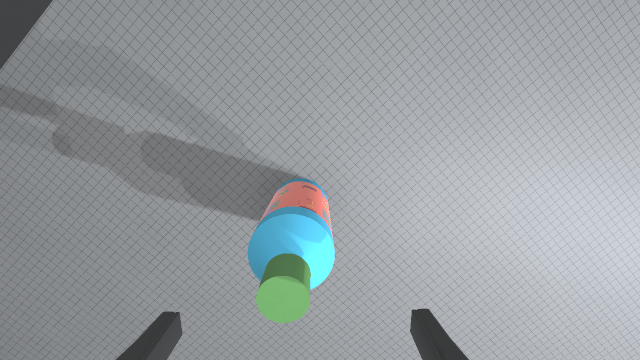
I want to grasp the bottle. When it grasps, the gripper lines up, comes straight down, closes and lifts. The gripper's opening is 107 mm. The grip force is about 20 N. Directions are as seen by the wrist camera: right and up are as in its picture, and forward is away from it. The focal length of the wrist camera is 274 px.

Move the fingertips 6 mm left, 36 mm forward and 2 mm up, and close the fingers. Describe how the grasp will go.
It's held firmly, and lifts cleanly.
